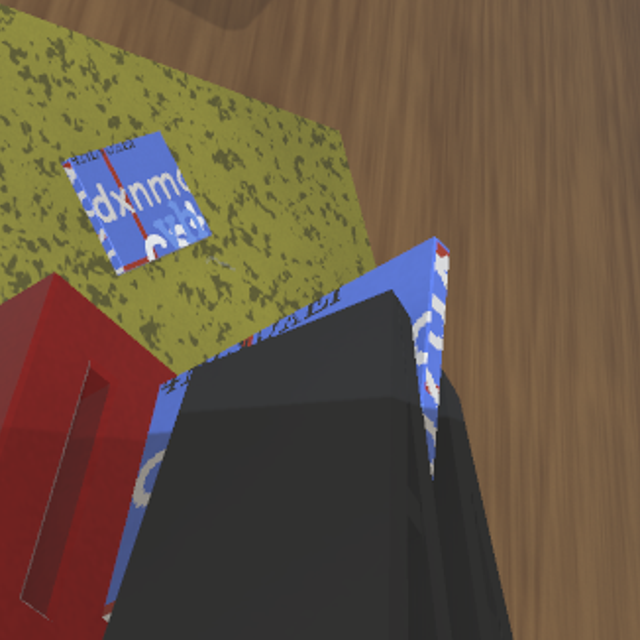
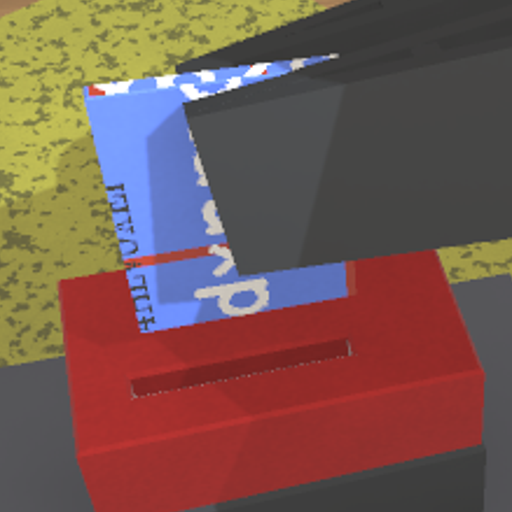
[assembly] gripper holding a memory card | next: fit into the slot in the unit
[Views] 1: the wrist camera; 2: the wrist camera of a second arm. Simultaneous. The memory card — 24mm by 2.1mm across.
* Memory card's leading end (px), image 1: (139, 500)
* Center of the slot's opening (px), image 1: (73, 480)
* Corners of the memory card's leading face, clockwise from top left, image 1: (158, 386), (174, 399), (118, 631), (100, 618)
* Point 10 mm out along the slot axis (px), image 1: (157, 435)
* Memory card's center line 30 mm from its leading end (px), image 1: (415, 359)
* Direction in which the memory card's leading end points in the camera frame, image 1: [-0.80, 0.49, 0.34]
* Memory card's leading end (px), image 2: (249, 308)
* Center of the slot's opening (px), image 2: (242, 363)
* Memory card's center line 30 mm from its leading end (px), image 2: (218, 92)
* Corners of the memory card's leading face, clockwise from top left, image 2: (139, 321), (352, 283), (356, 295), (141, 334)
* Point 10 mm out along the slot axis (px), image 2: (232, 303)
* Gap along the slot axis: 5.0 mm
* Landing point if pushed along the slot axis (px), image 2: (254, 337)
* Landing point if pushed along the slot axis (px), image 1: (98, 522)

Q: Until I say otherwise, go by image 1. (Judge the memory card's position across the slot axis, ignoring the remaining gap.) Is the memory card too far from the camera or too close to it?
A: Too far from the camera, by 0.7 mm.

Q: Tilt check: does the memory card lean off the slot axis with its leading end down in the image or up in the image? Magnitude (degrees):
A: 0 degrees

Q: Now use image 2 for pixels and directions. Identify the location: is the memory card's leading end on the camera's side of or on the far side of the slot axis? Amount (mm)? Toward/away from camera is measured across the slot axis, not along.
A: Far side, 3.8 mm

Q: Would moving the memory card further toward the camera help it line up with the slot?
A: Yes
